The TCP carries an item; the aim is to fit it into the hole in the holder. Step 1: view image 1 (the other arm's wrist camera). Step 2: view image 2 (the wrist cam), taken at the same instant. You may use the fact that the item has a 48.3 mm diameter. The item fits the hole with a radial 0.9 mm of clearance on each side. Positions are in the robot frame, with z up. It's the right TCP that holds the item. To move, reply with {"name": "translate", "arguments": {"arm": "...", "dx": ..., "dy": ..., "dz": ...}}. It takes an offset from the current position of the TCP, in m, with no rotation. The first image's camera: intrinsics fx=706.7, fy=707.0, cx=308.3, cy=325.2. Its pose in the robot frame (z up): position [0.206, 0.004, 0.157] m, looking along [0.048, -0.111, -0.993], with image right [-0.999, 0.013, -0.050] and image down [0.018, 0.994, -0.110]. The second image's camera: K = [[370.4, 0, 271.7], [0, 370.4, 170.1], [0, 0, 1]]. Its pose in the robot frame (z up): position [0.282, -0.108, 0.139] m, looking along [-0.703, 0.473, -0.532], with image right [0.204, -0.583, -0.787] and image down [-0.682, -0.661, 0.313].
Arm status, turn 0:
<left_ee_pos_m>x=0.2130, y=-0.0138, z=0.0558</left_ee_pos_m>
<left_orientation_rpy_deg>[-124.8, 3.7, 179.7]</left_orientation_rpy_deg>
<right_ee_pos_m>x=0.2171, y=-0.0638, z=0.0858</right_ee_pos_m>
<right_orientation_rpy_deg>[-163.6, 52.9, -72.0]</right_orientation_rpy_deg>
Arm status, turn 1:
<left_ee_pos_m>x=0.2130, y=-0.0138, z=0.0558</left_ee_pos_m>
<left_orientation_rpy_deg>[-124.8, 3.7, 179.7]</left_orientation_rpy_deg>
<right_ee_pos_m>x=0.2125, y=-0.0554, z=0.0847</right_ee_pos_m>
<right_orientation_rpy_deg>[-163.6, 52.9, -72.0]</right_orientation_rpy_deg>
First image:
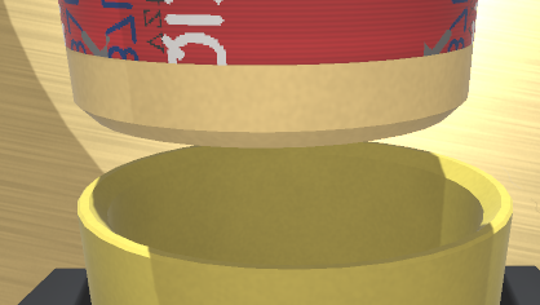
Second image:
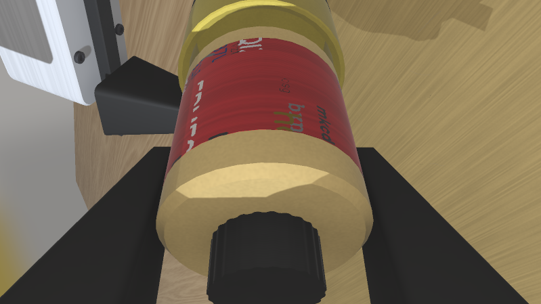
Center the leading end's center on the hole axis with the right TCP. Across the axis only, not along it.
{"name": "translate", "arguments": {"arm": "right", "dx": -0.0028, "dy": -0.0002, "dz": -0.0005}}
